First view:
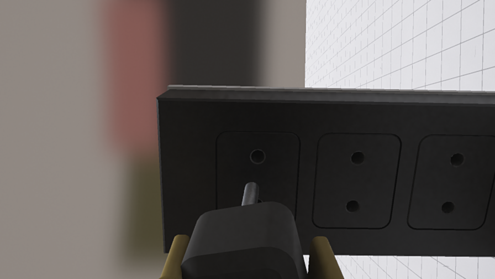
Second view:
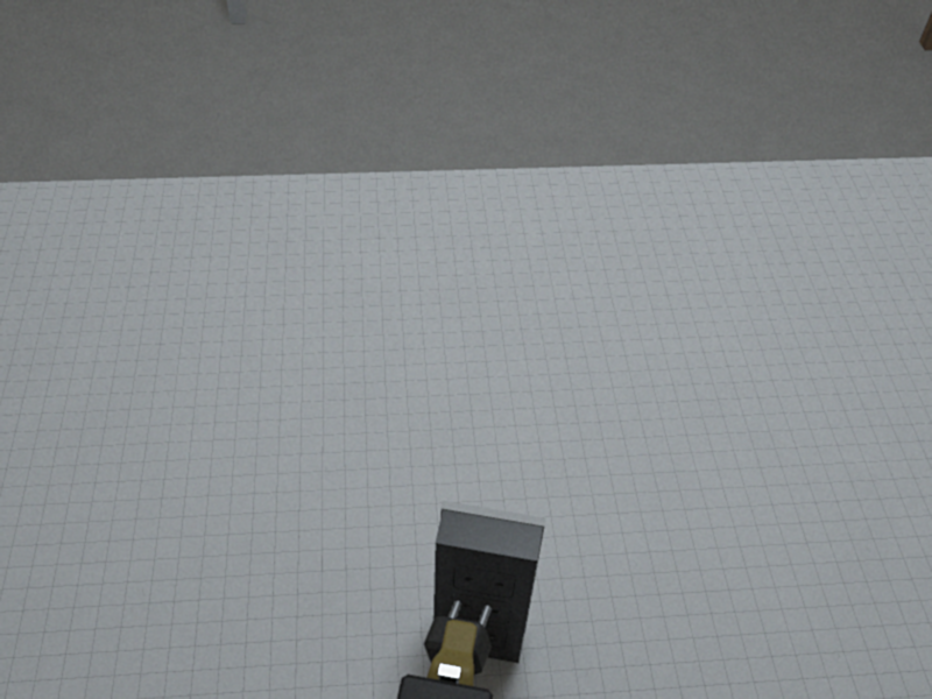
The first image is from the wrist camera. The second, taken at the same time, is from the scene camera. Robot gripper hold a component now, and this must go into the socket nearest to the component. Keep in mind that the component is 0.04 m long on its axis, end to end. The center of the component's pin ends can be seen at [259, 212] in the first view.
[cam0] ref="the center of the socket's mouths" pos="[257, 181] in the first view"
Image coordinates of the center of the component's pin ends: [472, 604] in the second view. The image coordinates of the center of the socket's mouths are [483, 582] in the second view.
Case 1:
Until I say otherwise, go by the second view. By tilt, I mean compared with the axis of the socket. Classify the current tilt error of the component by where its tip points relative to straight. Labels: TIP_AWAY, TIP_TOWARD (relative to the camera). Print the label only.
TIP_AWAY
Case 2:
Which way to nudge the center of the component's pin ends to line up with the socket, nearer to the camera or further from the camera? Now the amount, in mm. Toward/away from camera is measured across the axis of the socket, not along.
0 mm
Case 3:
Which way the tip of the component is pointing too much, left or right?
It points too much to the right.
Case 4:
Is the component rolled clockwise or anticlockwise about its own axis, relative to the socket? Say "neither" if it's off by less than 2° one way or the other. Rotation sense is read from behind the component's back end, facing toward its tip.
anticlockwise
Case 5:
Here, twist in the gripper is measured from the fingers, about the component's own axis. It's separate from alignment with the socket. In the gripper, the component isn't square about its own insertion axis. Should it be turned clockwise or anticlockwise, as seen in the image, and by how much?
clockwise, 16°
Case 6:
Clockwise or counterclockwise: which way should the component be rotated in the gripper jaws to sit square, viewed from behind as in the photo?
Clockwise
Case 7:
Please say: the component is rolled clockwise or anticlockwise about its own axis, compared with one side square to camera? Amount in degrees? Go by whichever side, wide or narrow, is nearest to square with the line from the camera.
anticlockwise, 23°
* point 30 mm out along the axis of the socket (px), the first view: [261, 222]
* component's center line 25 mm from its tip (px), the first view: [253, 269]
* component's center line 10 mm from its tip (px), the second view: [467, 618]
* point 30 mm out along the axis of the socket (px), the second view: [475, 627]
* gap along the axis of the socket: 16 mm
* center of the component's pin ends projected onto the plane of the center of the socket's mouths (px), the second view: [477, 581]
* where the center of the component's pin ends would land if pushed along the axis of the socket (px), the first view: [257, 191]
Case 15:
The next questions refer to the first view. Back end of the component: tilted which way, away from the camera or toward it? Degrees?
Away from the camera, 8°
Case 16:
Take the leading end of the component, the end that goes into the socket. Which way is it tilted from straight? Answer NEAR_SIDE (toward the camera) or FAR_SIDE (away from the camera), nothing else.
NEAR_SIDE
